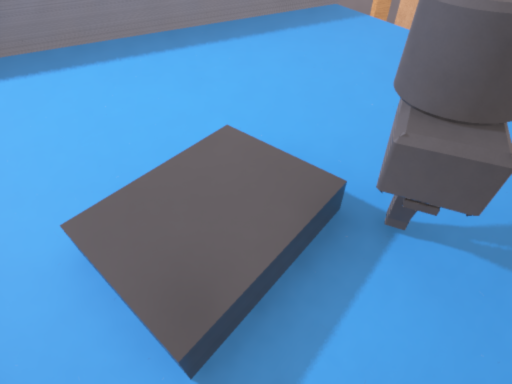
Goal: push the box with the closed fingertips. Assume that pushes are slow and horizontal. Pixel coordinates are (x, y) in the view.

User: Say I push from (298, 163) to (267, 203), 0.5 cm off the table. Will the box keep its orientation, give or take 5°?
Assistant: No.

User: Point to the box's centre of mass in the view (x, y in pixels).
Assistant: (214, 216)
